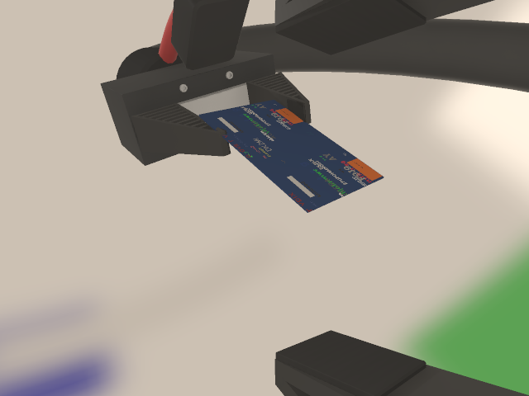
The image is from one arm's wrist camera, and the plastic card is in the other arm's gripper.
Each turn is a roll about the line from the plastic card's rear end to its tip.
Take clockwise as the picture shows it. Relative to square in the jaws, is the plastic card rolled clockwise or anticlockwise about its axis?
clockwise
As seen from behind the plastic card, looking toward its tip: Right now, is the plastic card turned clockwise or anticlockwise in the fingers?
anticlockwise
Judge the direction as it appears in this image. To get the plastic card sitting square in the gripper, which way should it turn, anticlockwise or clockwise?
anticlockwise
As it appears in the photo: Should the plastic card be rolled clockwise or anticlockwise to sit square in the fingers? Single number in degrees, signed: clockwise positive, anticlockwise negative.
-10
